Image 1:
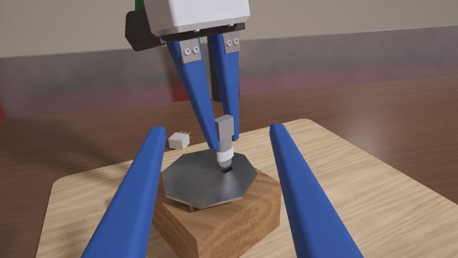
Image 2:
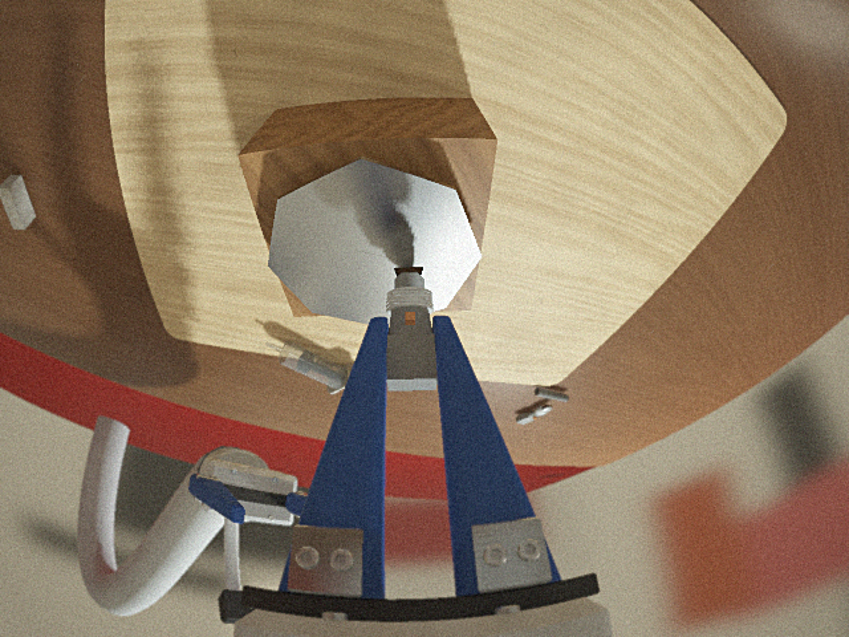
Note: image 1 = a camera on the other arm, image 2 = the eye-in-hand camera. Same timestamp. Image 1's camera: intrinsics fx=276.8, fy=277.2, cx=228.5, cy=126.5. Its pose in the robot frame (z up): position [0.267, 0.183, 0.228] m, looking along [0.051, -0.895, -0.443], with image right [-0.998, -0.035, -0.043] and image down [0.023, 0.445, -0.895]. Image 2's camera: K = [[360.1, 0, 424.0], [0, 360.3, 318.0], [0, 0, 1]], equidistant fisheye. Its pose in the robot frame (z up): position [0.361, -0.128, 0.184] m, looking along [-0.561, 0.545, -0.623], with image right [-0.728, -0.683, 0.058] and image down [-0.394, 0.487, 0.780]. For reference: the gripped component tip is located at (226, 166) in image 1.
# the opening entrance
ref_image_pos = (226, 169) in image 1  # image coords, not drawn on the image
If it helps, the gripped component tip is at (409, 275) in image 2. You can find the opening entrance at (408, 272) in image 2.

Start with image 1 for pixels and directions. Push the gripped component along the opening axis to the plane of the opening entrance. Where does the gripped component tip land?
(226, 169)
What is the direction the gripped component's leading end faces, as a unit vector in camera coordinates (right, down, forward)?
[0.05, 0.89, 0.46]
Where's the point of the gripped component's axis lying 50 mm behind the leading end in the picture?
(223, 121)
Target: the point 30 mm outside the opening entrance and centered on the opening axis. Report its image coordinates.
(225, 143)
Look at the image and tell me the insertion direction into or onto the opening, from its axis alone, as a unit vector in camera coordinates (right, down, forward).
[0.04, 0.90, 0.44]
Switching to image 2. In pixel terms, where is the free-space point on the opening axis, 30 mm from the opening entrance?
(411, 325)
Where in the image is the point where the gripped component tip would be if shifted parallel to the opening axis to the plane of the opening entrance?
(409, 270)
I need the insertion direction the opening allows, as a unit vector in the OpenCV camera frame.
[-0.06, -0.78, 0.62]
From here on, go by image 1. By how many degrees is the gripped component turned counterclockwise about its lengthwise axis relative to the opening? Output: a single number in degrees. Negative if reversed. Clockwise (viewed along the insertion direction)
0
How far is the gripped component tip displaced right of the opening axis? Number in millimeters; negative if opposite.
-0.6
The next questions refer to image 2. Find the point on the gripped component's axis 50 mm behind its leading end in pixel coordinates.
(411, 376)
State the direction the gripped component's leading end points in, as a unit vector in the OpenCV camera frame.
[-0.04, -0.79, 0.61]
